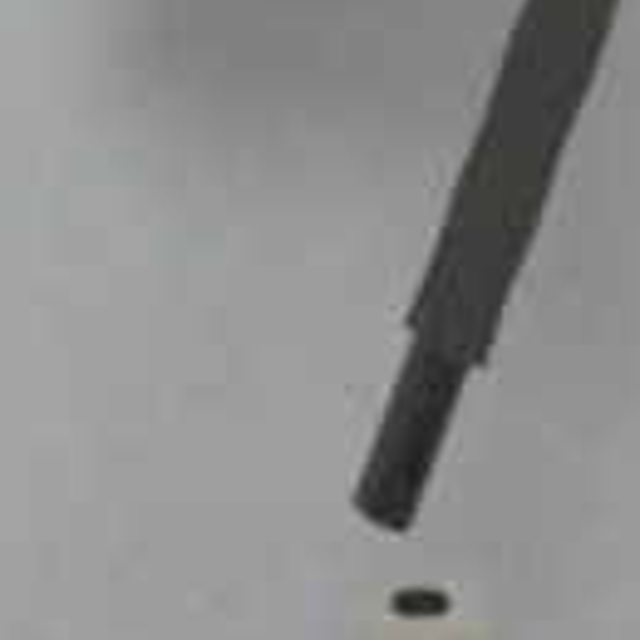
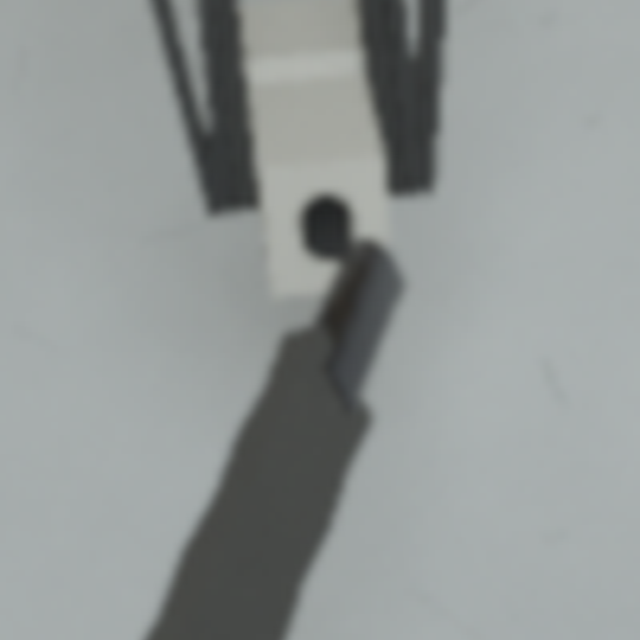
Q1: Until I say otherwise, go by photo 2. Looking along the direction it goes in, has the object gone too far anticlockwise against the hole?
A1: Yes
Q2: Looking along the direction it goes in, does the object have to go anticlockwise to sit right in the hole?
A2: No
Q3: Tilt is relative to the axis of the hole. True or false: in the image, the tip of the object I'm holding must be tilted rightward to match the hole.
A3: False
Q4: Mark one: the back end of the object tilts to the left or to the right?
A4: left
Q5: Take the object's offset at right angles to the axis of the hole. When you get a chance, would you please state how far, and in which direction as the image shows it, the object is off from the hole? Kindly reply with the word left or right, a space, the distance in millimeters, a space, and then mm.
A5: right 3 mm
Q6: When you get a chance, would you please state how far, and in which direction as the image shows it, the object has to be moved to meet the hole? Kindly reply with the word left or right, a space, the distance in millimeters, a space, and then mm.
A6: left 3 mm
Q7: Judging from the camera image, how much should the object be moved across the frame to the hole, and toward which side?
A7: 3 mm toward the left
